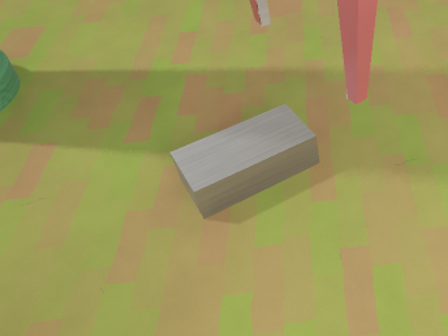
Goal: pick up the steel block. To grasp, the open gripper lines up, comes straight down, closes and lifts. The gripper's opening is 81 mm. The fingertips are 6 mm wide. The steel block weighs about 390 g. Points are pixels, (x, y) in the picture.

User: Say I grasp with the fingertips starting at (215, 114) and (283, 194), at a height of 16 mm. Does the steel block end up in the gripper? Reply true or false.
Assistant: true
